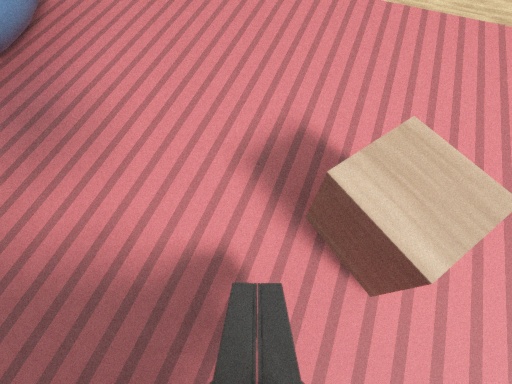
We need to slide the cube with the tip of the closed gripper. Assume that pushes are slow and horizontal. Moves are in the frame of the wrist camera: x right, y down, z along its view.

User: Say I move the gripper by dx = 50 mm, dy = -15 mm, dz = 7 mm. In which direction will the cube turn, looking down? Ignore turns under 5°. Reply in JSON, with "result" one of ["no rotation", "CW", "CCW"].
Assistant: {"result": "CCW"}

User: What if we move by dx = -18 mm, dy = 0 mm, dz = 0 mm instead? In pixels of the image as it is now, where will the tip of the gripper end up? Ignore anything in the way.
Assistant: (207, 295)

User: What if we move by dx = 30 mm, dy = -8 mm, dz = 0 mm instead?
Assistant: (339, 273)

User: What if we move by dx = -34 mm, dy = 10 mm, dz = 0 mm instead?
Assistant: (165, 324)

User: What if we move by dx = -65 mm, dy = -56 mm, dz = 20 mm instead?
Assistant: (110, 151)
